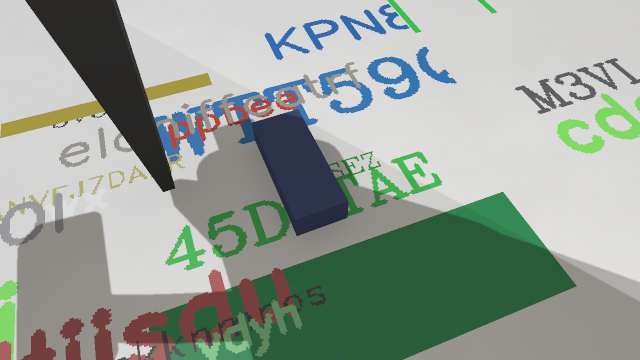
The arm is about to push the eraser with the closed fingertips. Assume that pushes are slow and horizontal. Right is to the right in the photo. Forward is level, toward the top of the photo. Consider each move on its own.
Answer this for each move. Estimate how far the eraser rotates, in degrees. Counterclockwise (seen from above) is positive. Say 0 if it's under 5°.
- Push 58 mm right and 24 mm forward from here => -43
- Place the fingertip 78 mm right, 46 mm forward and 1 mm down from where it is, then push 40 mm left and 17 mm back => 27
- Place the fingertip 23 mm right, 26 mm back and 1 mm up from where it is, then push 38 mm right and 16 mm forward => 23
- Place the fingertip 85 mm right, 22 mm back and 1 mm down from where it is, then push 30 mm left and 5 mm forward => -23
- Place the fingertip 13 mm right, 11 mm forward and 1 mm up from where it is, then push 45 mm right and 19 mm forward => -44
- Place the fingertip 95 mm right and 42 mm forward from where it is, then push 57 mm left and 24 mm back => 38
